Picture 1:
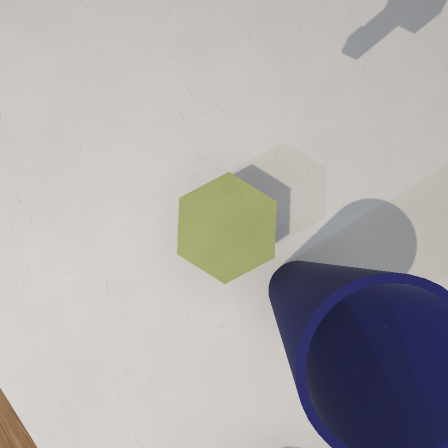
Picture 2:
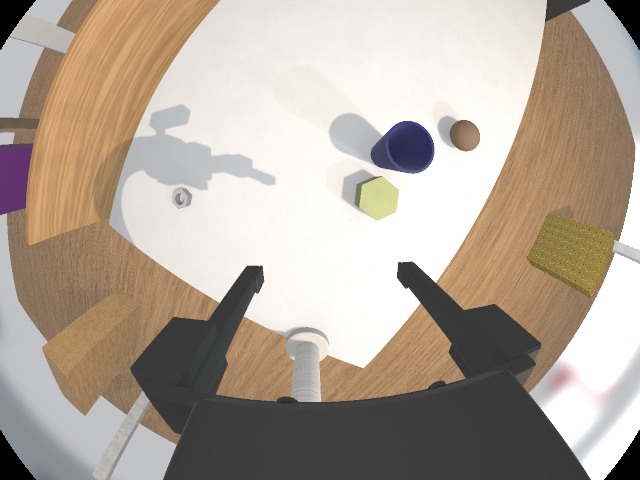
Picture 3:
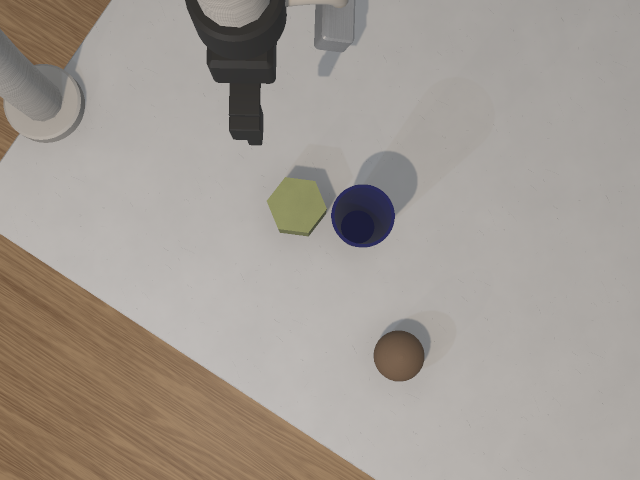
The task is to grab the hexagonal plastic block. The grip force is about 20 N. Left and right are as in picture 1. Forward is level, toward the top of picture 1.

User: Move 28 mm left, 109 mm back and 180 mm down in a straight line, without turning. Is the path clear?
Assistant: Yes
